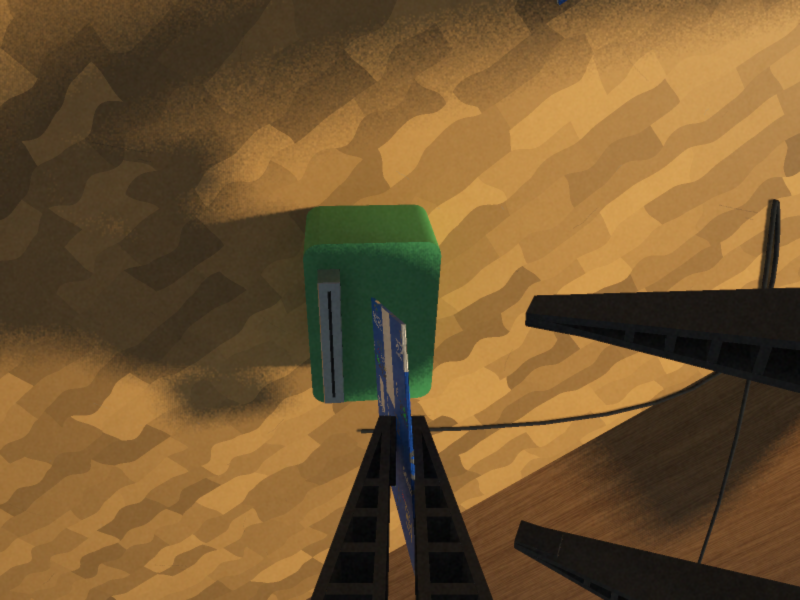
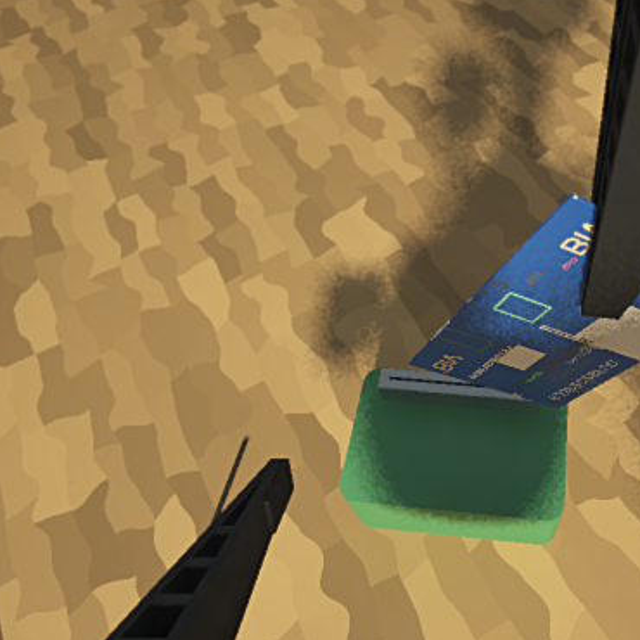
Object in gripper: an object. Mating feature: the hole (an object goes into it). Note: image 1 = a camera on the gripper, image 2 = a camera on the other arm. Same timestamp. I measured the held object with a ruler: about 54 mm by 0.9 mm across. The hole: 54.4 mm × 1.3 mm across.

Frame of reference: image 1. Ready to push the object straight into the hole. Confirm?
No. Swing the object's back end 29° away from the camera, pivoting on its tip. Move the object 16.6 mm left and 12.0 mm away from the camera. Then push it straight in.

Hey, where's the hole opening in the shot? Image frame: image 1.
(331, 347)

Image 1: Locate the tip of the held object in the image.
(377, 373)

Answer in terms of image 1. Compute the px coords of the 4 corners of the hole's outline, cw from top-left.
(327, 293), (330, 293), (335, 395), (332, 395)

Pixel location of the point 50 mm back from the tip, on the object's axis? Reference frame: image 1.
(392, 410)

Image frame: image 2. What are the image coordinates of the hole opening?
(459, 384)

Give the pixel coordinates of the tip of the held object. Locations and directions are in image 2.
(487, 386)

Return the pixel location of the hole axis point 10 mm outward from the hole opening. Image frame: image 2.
(458, 371)

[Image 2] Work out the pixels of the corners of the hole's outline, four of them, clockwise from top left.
(392, 376), (528, 388), (528, 391), (391, 379)

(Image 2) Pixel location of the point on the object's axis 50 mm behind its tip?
(578, 318)

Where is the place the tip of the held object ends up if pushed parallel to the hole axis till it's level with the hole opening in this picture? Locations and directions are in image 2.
(488, 426)

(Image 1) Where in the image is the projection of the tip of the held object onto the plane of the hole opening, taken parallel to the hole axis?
(371, 321)

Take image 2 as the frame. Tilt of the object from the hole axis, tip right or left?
left

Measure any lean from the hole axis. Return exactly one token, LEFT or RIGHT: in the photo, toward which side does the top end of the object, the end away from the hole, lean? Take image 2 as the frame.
RIGHT

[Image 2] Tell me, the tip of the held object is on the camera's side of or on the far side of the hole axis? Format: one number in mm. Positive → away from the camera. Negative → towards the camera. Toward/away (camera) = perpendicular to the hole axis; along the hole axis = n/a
-18.2

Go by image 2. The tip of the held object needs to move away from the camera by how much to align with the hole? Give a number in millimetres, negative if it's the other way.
18.2
